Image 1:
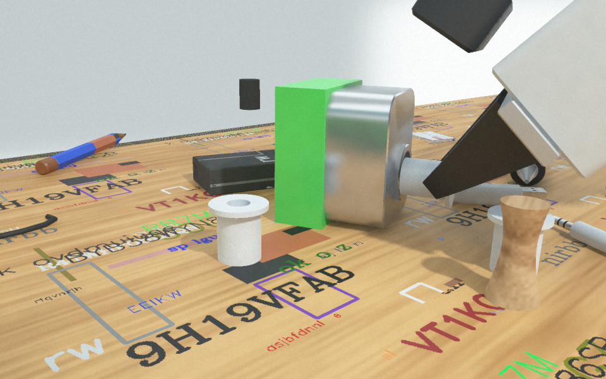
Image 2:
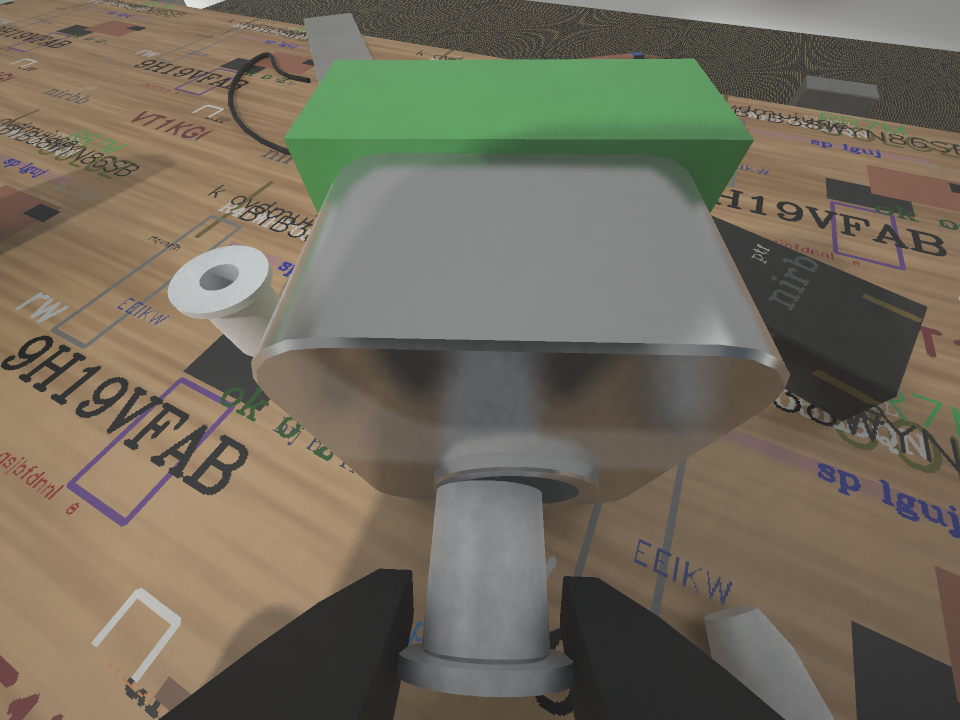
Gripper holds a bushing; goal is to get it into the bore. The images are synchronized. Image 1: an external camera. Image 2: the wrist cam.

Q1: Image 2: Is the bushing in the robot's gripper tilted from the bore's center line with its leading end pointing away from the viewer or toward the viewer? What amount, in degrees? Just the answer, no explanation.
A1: 0 deg
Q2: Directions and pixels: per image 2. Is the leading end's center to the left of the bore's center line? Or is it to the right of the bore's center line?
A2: left
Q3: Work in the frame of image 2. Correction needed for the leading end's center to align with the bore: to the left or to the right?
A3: right
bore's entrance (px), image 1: (405, 172)
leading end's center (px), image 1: (403, 176)
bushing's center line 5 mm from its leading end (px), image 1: (414, 177)
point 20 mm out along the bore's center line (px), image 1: (450, 177)
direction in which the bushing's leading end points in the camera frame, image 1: [-0.92, -0.13, 0.37]
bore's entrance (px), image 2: (514, 492)
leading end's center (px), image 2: (489, 493)
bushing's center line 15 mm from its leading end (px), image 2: (486, 606)
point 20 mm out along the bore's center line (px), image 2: (517, 653)
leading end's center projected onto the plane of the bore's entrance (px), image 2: (489, 492)
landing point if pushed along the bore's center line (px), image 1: (403, 175)
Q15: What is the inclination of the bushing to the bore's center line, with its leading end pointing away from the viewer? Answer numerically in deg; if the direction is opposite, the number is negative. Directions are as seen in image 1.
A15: 0
